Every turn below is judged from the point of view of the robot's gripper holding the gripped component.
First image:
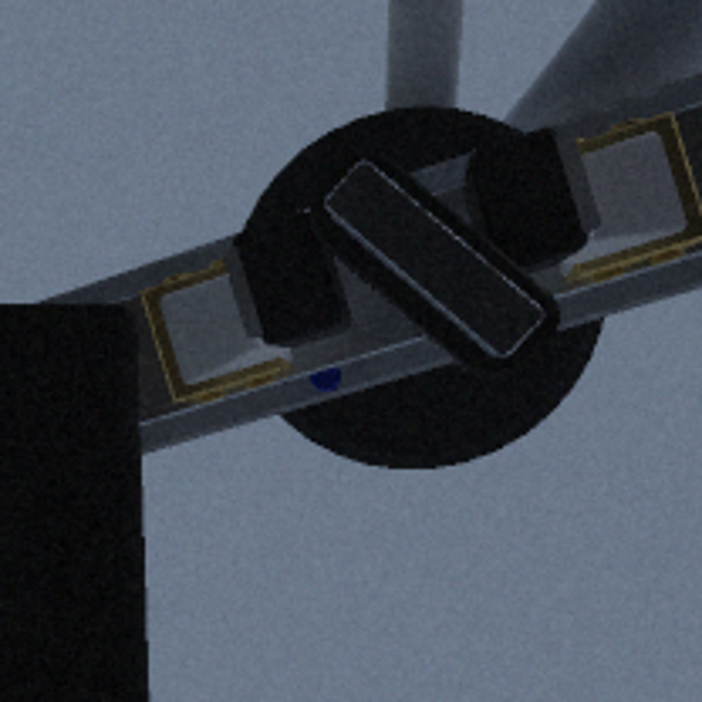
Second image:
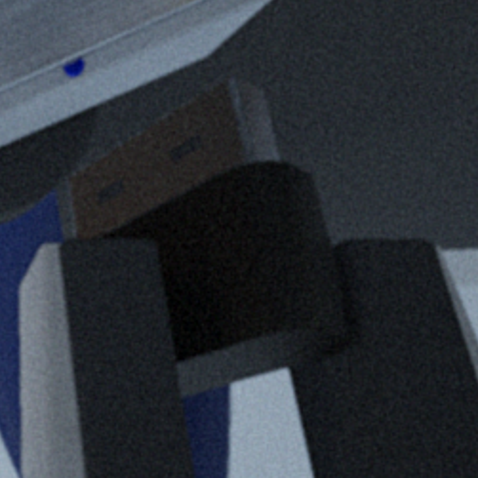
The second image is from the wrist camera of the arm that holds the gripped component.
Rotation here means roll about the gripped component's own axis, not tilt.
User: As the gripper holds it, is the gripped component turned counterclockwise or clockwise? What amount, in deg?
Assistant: 31° clockwise
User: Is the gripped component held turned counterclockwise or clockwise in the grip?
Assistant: clockwise
